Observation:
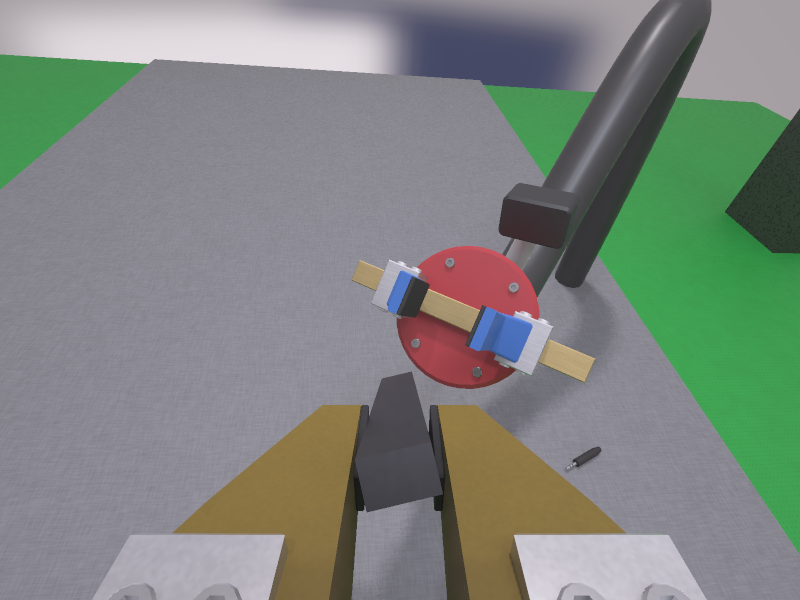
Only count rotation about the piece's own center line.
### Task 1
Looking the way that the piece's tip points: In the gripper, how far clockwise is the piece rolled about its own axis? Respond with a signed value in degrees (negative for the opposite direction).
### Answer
-13
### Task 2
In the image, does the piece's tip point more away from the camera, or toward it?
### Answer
Away
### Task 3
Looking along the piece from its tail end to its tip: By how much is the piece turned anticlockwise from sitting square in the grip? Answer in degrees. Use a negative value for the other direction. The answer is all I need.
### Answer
13
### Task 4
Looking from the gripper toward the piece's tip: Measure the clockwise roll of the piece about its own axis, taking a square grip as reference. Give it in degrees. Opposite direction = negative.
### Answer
-13
